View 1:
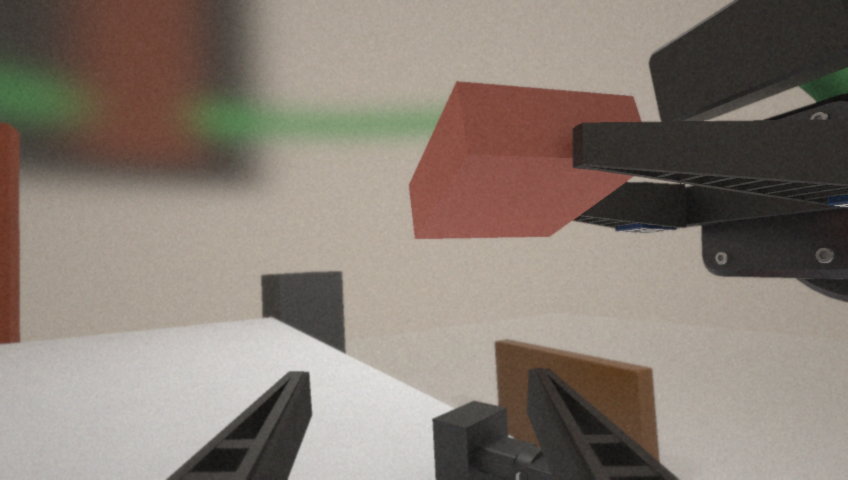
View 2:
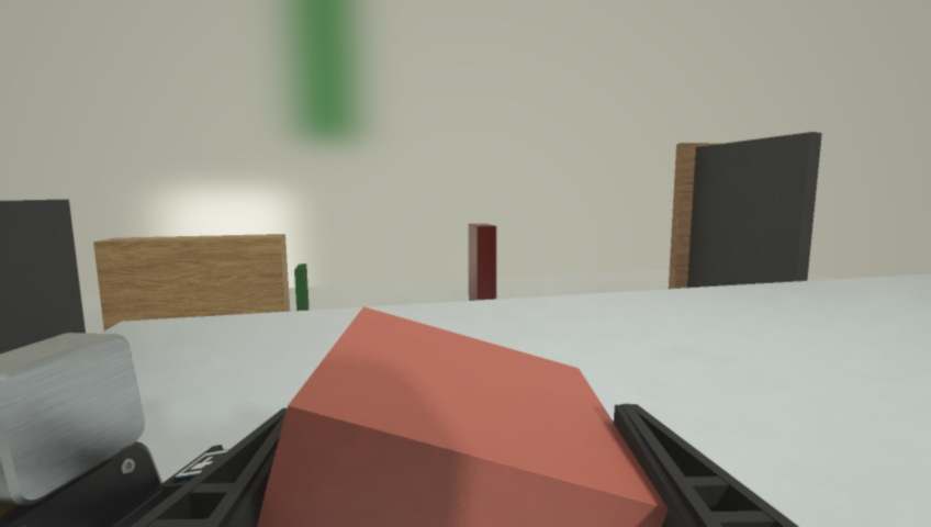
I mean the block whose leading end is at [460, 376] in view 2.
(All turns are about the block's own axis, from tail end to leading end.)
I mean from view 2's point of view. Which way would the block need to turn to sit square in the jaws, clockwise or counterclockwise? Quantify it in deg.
counterclockwise, 17°
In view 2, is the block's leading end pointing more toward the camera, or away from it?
away
